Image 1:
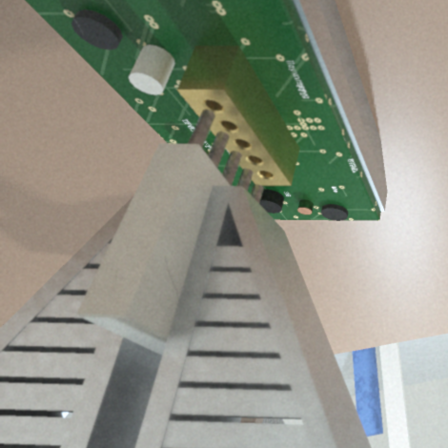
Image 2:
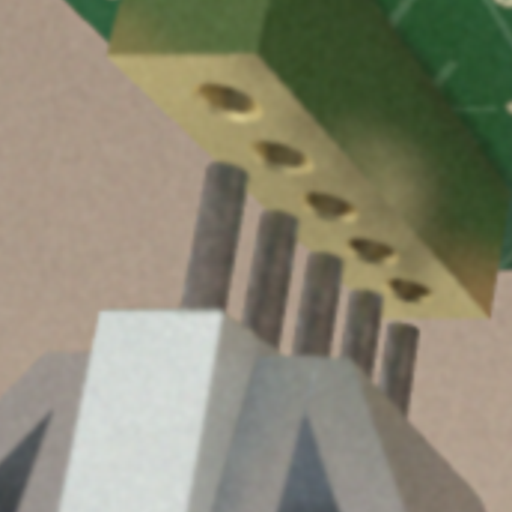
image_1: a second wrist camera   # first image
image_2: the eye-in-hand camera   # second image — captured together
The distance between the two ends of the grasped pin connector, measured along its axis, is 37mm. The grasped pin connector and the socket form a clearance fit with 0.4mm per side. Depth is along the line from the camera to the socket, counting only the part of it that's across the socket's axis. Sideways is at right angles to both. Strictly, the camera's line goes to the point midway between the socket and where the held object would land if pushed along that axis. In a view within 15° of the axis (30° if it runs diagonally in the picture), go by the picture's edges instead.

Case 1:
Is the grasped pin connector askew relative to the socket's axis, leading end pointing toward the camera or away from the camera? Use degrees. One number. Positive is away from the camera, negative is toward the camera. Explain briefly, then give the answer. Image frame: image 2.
Leading end at (326, 258)
10 mm back along its center line: (300, 417)
If it were straight, that would be at (294, 412)
The difference has a component of 3.2 px away from the camera
At about 6.02 px/mm, that's 3.2 / 6.02 = 0.5 mm
Its tail end leans asin(0.5 / 10) = 3° that way, so its leading end points toward the camera
So: -3
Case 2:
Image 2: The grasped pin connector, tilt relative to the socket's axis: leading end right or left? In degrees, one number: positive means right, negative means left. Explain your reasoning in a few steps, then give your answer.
Leading end at (326, 258)
10 mm back along its center line: (300, 417)
If it were straight, that would be at (294, 412)
The difference has a component of 7.4 px right
At about 19.65 px/mm, that's 7.4 / 19.65 = 0.4 mm
Its tail end leans asin(0.4 / 10) = 2° that way, so its leading end points left
So: -2
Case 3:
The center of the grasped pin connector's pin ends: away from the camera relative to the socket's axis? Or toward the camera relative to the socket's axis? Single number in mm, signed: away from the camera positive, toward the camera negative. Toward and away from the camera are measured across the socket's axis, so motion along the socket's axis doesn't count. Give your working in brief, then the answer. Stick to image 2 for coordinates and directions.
Image 2: leading end at (326, 258), socket at (328, 207)
Image 1: leading end at (236, 154), socket at (242, 144)
Let g be the gap along the axis, d the offset away from image 2's camera, and s the offset to the right in image 2
s ≈ 0.5 mm
In image 2 it looks 3.0 mm out along the axis: 0.89 g + 0.46 d = 3.0
In image 1 it looks 2.1 mm out along the axis: 0.84 g - 0.54 d + 0.02 s = 2.1
Solving: g = 3.0 mm, d = 0.8 mm
So: 0.8
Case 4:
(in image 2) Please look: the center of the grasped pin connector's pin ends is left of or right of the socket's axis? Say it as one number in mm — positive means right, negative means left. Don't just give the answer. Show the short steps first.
Leading end at (326, 258), socket at (328, 207)
Gap along the axis ≈ 2.9 mm
Pushed straight in, it lands at (335, 215)
Its miss has a component of 8.7 px right
Scale that way ≈ 18.95 px/mm
Offset = 8.7 / 18.95 = 0.5 mm
So: 0.5
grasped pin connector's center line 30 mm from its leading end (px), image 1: (180, 304)
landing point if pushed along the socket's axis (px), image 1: (240, 141)
